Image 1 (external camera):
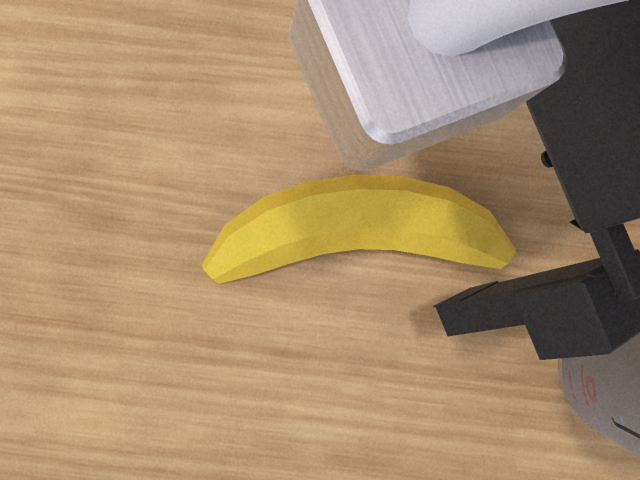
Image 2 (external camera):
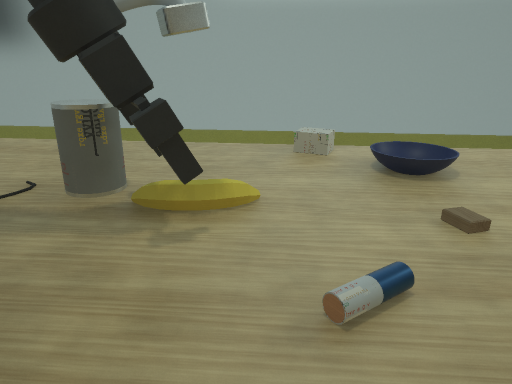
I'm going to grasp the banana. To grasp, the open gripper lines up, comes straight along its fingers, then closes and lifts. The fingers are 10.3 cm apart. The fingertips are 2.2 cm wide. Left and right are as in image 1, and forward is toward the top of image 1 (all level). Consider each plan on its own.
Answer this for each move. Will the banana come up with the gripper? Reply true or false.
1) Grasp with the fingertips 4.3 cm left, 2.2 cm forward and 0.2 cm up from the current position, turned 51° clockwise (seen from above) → false
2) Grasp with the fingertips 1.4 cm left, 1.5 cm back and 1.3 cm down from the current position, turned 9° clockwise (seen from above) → false
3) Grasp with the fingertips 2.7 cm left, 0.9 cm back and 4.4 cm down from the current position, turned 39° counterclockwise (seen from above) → false
